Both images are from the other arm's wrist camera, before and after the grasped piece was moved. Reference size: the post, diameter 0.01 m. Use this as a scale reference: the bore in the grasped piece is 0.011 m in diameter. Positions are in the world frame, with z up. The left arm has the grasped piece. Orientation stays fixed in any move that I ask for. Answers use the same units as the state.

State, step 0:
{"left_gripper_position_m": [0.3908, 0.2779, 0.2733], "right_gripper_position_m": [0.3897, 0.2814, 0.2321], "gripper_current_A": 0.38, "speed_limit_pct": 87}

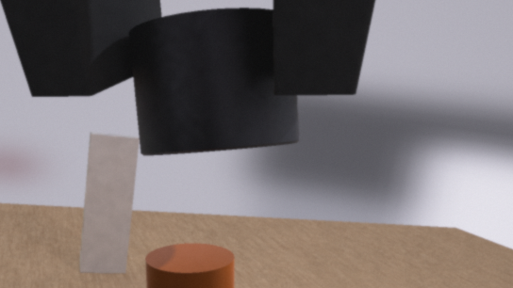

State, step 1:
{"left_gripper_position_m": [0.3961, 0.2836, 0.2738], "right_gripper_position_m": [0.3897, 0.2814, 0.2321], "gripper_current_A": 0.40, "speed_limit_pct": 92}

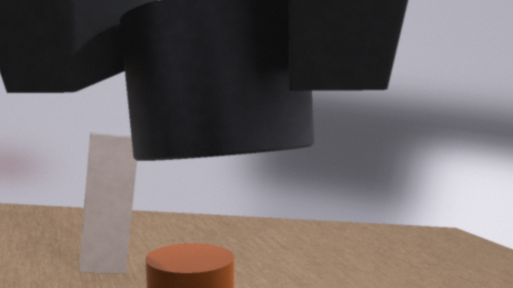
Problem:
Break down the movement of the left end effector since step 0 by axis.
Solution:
[0.0053, 0.0057, 0.0005]
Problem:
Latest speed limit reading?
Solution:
92%
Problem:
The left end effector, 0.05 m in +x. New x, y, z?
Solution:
[0.4461, 0.2836, 0.2738]
